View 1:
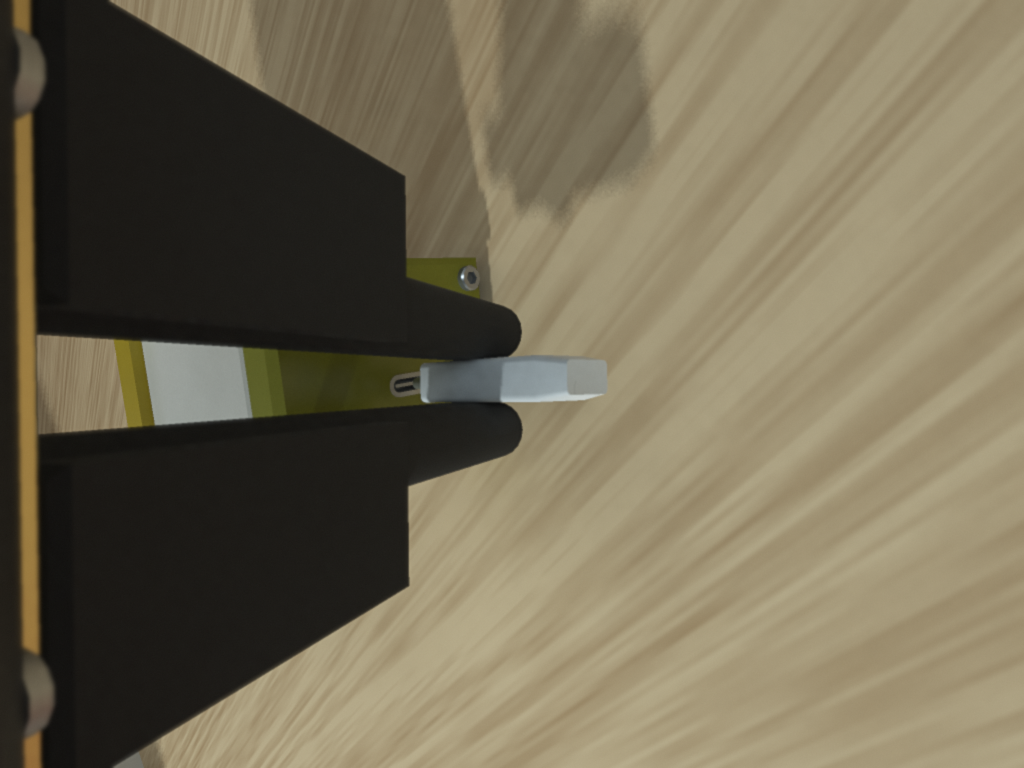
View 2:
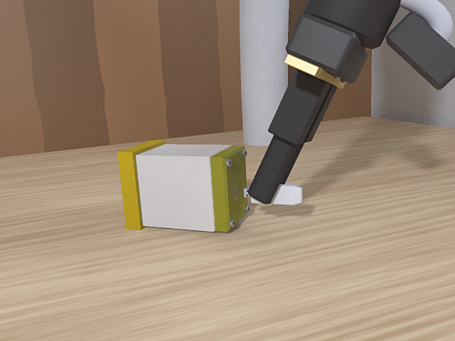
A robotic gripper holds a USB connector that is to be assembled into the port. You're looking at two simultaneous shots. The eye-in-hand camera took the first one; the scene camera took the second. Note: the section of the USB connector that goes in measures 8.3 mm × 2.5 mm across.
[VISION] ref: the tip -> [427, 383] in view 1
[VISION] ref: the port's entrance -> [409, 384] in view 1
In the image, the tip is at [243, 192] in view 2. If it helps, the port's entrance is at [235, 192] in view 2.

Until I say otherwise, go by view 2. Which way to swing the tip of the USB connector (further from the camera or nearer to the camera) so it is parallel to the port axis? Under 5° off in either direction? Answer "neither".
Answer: neither
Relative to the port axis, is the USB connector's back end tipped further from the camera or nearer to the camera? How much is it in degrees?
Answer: further, 1.2°
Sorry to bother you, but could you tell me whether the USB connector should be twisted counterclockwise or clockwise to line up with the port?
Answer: Counterclockwise
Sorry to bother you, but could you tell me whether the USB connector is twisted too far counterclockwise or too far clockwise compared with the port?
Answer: Clockwise
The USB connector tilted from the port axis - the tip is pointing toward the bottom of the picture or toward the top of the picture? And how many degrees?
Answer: down, 0.4°
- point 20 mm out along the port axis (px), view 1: [465, 384]
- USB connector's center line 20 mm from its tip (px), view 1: [487, 381]
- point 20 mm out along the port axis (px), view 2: [259, 193]
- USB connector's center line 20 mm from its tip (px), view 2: [268, 193]
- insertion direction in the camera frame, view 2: [-0.93, -0.03, 0.37]
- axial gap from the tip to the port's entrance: 6.8 mm
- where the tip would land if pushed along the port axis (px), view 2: [235, 192]
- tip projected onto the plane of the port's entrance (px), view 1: [409, 383]
